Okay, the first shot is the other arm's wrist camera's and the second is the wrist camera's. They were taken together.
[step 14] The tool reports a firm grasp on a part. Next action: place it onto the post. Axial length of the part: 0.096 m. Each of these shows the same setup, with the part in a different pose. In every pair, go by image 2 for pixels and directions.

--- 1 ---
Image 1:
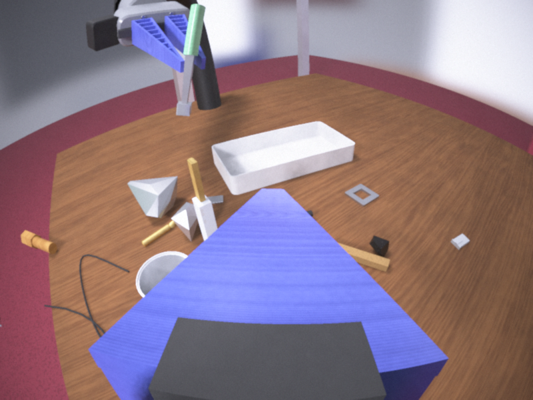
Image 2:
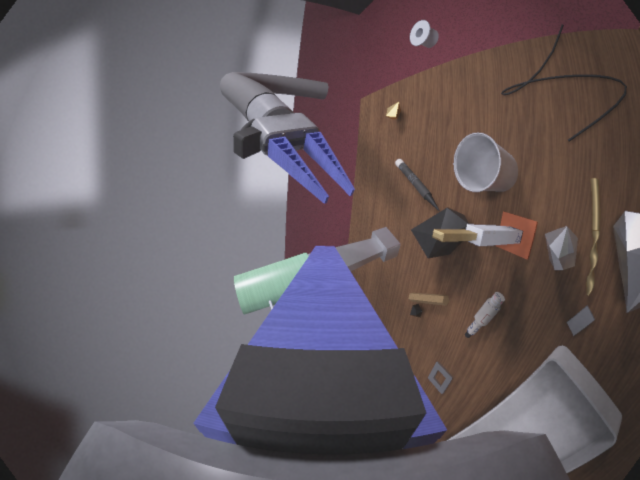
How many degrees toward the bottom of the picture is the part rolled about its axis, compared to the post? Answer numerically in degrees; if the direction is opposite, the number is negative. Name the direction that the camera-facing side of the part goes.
26
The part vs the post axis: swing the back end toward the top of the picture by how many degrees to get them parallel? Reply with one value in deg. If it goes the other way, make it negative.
16
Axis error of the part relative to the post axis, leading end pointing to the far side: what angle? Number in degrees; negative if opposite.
-4
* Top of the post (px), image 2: (436, 235)
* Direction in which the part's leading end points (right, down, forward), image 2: [0.92, -0.30, 0.24]

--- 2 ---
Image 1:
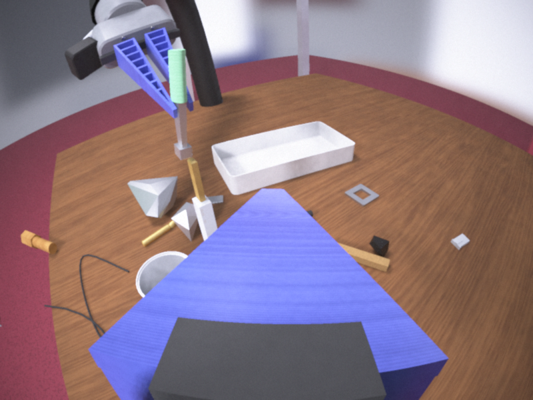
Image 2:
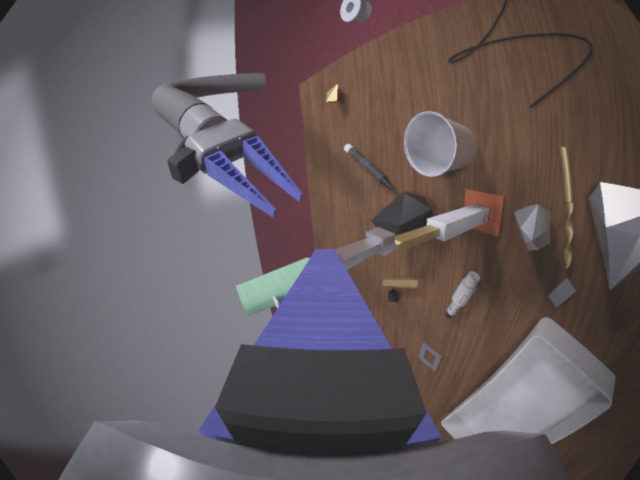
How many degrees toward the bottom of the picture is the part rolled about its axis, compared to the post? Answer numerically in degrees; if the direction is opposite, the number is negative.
0
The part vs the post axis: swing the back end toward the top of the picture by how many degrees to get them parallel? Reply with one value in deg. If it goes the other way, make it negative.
5
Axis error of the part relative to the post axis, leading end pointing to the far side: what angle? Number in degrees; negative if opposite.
-4
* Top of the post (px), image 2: (393, 245)
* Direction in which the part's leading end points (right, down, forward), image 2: [0.87, -0.34, 0.36]

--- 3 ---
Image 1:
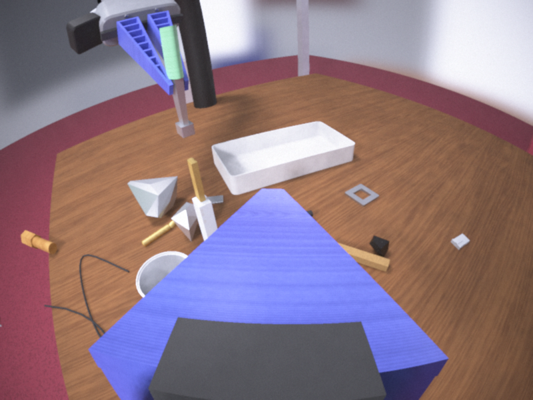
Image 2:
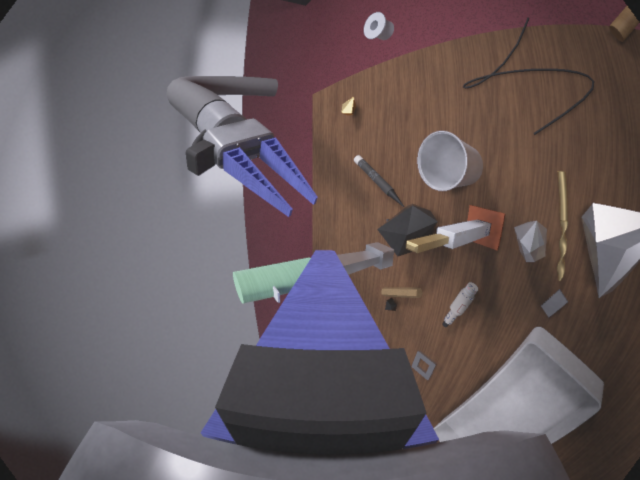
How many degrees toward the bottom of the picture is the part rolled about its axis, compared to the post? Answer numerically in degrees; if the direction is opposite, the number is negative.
0
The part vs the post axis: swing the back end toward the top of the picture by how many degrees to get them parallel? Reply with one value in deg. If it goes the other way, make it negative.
0
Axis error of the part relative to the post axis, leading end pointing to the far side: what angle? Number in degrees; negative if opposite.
0
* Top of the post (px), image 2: (410, 247)
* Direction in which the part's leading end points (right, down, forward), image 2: [0.87, -0.14, 0.47]

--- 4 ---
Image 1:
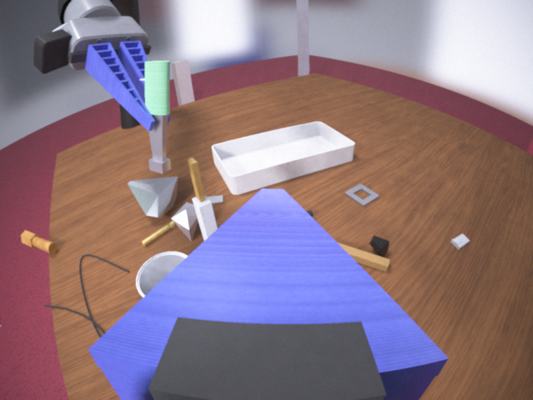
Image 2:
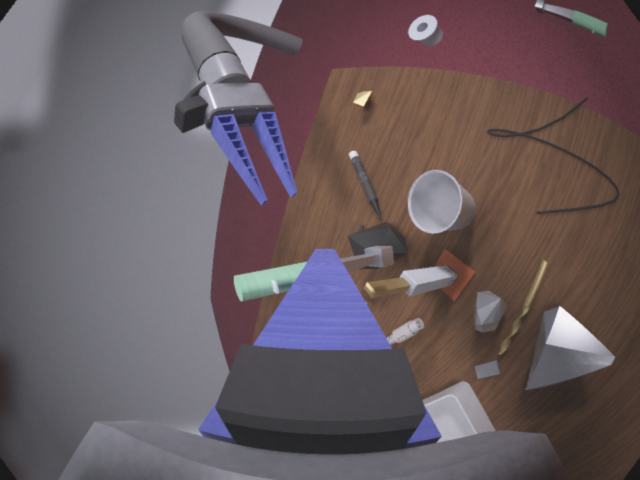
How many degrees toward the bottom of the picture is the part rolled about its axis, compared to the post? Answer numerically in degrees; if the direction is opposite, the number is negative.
-34
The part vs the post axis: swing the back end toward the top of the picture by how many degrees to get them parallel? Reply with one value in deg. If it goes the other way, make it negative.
9
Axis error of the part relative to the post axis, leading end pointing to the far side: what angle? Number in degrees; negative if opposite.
-8
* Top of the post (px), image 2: (368, 290)
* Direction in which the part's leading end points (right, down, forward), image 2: [0.87, -0.14, 0.47]
